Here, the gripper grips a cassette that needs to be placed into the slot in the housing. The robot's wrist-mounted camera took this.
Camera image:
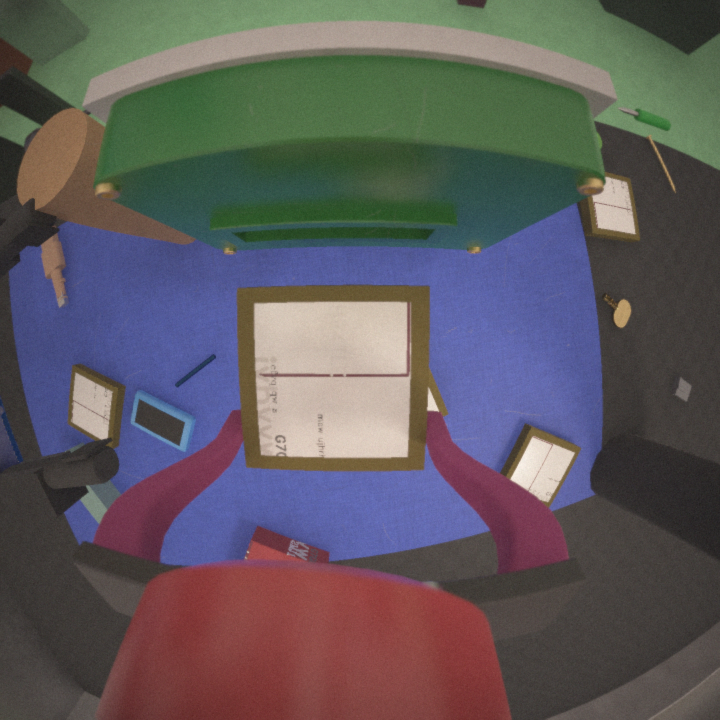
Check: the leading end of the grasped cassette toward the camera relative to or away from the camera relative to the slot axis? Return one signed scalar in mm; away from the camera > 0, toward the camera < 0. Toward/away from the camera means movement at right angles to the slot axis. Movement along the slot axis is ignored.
0
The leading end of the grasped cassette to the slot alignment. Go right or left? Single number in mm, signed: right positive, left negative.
0
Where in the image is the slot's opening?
(333, 233)
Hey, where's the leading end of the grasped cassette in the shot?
(332, 286)
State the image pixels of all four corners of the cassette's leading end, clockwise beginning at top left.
(236, 287), (430, 285), (422, 288), (248, 290)
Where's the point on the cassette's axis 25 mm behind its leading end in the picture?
(333, 368)
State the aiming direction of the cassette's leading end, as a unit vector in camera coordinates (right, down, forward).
[0.00, -0.99, -0.12]
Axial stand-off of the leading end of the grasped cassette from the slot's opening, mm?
17 mm
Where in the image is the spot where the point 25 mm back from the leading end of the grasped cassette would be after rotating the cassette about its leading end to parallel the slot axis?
(333, 368)
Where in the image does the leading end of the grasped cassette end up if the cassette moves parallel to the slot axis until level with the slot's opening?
(333, 233)
